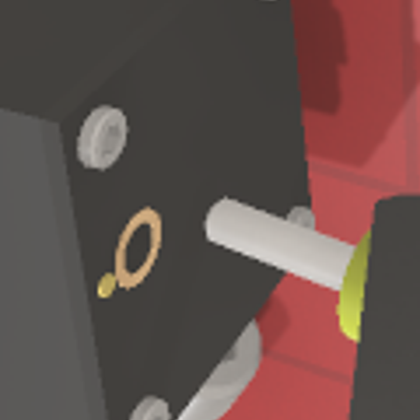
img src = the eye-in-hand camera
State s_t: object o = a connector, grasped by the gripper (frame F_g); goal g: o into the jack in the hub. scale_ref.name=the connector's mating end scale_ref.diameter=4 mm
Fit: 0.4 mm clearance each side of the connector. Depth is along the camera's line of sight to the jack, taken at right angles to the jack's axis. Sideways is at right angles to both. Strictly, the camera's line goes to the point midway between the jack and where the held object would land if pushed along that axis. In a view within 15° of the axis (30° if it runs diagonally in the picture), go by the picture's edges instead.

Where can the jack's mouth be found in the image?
(138, 248)
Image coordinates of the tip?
(214, 217)
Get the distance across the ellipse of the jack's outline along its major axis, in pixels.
54 px
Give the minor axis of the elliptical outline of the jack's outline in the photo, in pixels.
25 px
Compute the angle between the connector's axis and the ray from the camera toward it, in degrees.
57°
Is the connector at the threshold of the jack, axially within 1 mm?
no
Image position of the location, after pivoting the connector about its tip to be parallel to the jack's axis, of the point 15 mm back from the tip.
(354, 255)
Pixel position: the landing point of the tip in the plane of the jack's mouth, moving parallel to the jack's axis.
(157, 202)
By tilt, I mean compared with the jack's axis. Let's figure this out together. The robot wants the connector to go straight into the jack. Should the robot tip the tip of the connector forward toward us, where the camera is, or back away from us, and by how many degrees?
Forward toward us, 5 degrees.
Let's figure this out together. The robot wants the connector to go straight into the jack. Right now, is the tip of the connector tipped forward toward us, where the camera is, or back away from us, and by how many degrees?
Back away from us, 5 degrees.
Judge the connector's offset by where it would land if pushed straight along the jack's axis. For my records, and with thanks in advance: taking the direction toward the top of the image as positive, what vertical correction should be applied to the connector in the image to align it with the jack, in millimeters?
-4 mm
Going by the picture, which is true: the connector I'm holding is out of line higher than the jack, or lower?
higher
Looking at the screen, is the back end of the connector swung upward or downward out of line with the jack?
downward
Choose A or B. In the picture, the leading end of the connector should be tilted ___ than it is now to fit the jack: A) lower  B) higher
A
